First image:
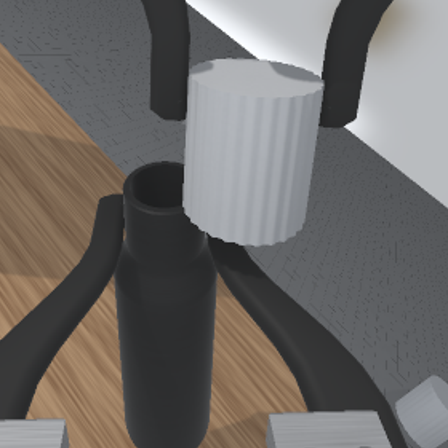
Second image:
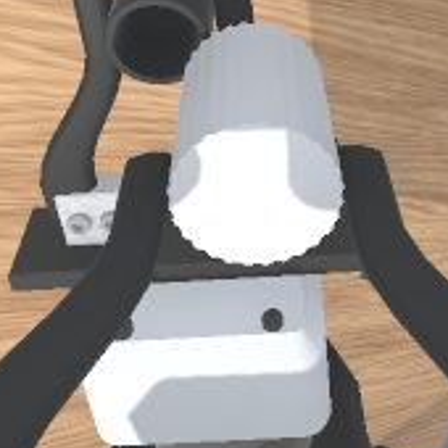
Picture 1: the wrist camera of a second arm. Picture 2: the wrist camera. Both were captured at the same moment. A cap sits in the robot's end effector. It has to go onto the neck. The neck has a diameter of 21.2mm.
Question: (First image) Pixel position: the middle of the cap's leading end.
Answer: (242, 205)
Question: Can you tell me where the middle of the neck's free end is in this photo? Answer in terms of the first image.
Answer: (164, 184)
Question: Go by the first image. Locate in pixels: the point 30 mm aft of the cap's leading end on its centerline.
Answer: (253, 82)
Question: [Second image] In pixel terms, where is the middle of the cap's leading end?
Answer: (252, 83)
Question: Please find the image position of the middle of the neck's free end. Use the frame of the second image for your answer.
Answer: (157, 43)
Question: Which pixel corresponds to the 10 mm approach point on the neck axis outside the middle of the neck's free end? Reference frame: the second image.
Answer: (149, 76)
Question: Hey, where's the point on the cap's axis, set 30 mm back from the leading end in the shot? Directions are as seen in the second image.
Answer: (255, 190)
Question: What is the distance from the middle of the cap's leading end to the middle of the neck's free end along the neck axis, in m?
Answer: 0.0017 m
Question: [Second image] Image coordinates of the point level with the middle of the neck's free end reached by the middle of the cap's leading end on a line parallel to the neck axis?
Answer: (252, 78)
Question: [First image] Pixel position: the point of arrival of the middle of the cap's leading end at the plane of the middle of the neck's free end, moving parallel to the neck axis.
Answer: (242, 211)
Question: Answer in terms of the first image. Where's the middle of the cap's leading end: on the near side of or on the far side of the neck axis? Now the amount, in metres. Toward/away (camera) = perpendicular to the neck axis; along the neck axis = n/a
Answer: Near side, 0.0082 m
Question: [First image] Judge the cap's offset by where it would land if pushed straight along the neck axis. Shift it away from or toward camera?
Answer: Away
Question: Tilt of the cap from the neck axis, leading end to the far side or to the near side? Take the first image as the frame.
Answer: Near side
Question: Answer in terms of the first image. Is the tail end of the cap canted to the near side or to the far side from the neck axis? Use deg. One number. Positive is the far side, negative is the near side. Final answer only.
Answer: 6
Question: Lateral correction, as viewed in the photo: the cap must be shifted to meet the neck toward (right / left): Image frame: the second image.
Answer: Left
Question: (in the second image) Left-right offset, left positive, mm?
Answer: -19.6 mm
